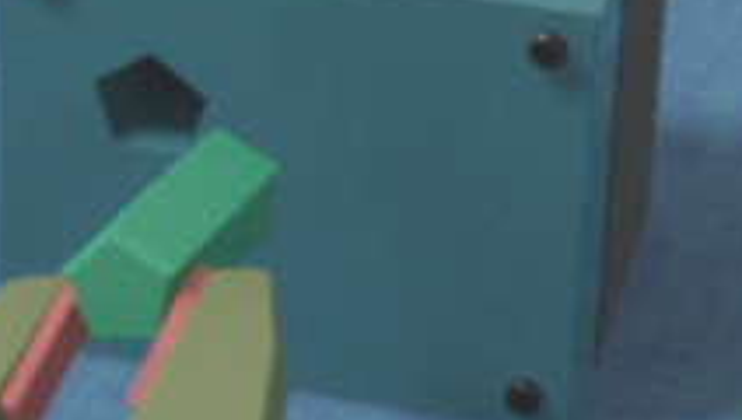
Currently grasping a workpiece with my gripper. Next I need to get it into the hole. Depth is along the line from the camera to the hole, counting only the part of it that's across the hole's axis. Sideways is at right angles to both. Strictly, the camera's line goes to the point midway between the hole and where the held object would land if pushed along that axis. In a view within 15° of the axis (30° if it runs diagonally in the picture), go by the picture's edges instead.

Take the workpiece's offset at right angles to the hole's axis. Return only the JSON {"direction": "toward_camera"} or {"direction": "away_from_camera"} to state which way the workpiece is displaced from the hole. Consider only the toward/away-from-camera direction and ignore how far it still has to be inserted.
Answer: {"direction": "toward_camera"}

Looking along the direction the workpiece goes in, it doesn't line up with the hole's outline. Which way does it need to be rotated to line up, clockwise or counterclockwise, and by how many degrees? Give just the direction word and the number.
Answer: clockwise 14.3

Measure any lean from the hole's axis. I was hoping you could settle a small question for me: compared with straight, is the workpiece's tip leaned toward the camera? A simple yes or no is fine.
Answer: No

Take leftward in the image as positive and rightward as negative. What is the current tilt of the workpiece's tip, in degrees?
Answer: -9.2°

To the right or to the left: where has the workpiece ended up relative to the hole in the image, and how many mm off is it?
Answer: To the right, 12.5 mm

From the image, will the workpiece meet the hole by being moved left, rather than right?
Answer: Yes

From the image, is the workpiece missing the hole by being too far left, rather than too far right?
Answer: No
